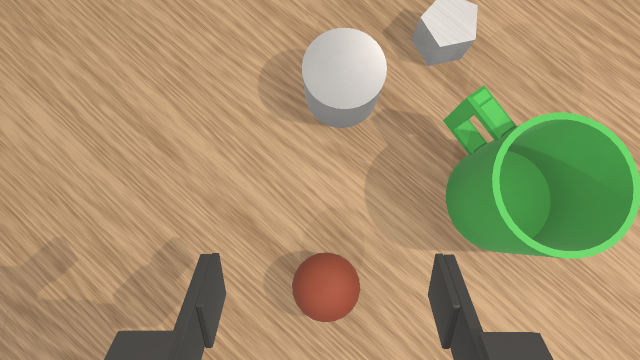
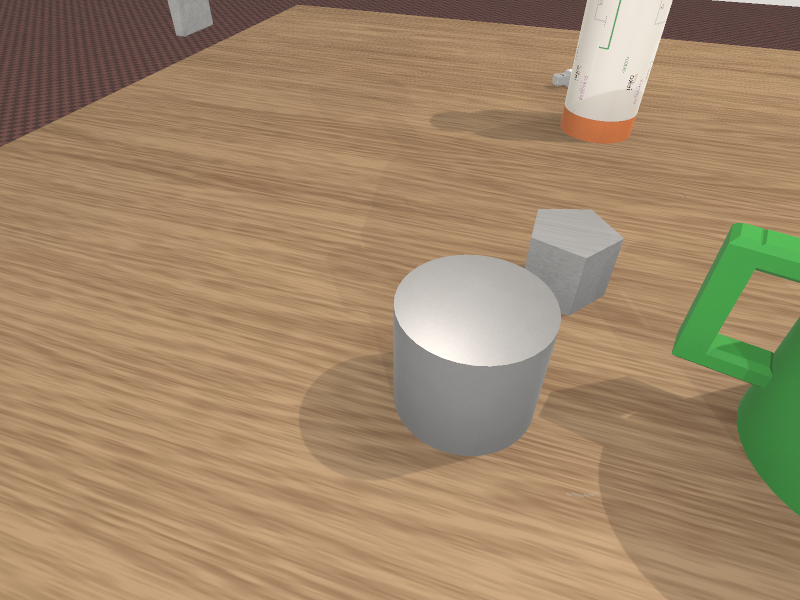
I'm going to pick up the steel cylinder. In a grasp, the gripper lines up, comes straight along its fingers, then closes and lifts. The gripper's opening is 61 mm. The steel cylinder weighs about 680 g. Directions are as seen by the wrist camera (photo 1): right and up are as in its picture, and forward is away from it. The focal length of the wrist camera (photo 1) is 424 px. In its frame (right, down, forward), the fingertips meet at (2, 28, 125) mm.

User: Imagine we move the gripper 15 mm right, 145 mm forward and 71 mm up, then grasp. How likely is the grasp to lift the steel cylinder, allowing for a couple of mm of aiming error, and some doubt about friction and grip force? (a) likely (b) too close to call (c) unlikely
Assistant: c
